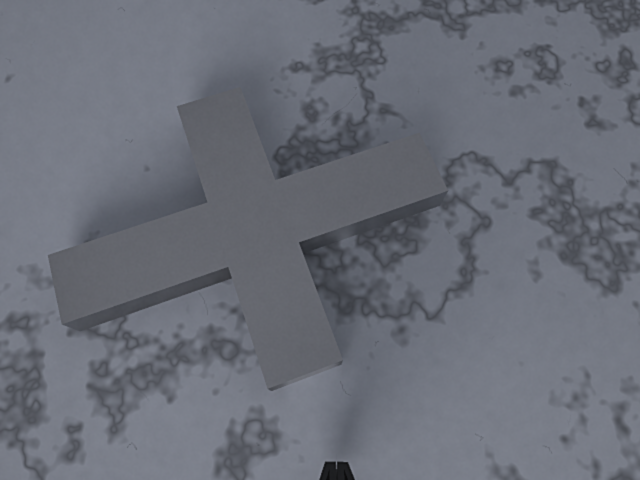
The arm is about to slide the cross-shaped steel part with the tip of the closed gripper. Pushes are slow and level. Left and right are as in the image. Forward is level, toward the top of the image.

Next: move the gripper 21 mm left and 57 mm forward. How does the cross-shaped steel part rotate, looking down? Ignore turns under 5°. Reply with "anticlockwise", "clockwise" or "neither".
neither

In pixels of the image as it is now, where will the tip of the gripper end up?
(264, 264)

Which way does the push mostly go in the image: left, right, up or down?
up
